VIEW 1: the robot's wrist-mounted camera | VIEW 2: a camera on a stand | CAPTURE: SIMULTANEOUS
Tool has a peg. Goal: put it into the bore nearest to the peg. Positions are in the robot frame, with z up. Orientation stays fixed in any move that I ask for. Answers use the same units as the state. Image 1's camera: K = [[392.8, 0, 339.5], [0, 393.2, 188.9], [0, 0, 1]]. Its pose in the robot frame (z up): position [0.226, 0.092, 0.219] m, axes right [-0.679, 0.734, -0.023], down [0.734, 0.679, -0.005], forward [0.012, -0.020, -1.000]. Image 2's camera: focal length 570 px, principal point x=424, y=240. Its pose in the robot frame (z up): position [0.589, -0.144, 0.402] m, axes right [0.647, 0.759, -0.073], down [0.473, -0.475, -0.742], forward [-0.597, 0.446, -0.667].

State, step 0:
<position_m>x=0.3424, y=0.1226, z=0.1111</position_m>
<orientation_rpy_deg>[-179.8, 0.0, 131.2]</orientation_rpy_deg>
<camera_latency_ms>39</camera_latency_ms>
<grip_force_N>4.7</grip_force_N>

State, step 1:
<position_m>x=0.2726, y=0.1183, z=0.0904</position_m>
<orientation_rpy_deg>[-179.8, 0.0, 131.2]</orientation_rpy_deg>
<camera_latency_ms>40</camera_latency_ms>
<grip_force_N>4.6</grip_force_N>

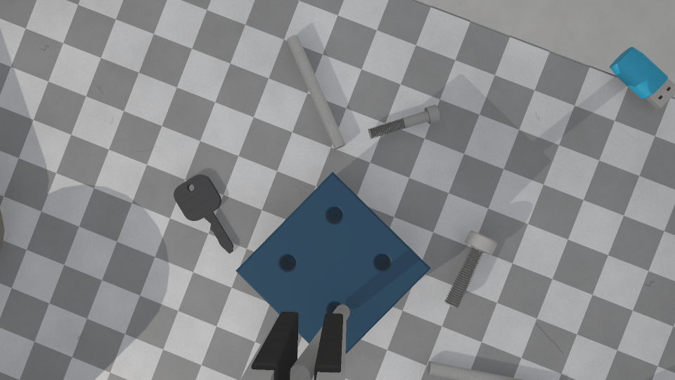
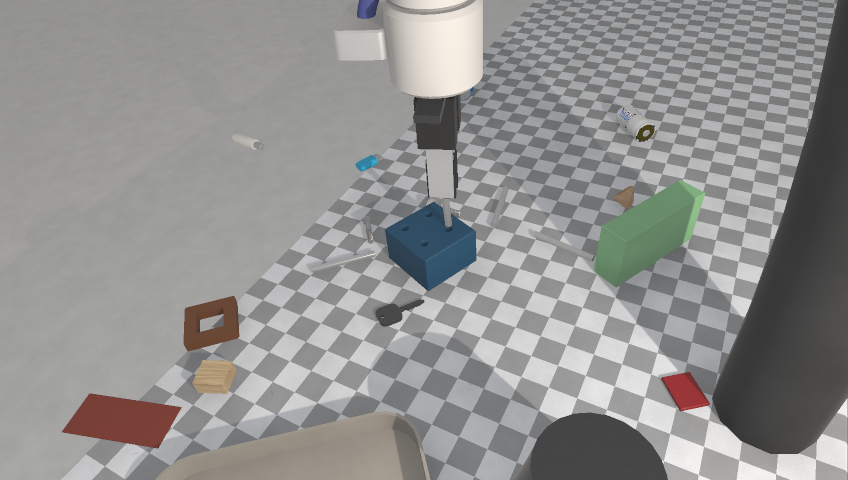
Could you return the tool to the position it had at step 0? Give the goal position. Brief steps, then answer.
Now at x=0.2726, y=0.1183, z=0.0904
Move by x=0.0698, y=0.0043, z=0.0207
x: 0.2726 + 0.0698 = 0.3424
y: 0.1183 + 0.0043 = 0.1226
z: 0.0904 + 0.0207 = 0.1111
Final answer: x=0.3424, y=0.1226, z=0.1111
